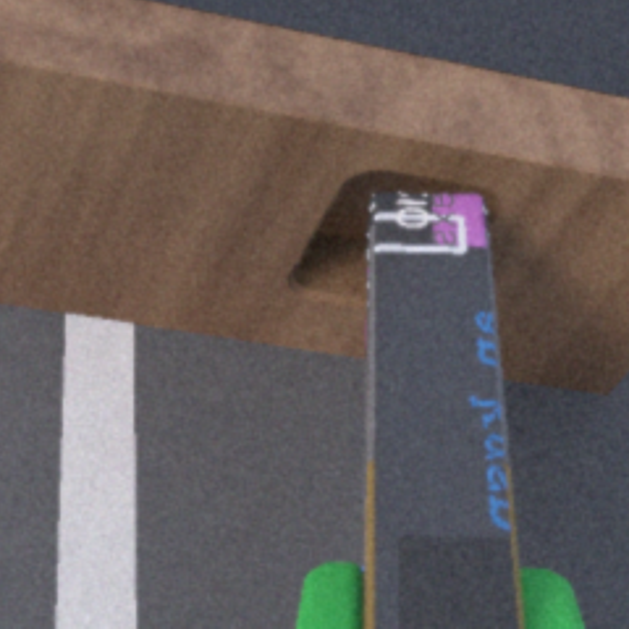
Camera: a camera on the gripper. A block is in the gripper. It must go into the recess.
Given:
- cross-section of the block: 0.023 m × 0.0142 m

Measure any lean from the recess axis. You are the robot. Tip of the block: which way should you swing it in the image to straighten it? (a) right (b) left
b
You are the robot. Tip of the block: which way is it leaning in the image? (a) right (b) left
a
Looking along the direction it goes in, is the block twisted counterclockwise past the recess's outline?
Yes.
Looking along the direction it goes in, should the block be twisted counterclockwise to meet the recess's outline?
No.
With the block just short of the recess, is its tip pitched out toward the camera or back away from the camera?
Back away from the camera
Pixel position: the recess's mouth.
[391, 245]
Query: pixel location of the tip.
[424, 260]
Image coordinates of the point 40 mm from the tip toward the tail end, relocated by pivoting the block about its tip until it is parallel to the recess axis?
[455, 627]
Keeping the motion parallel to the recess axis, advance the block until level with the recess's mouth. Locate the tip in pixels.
[423, 242]
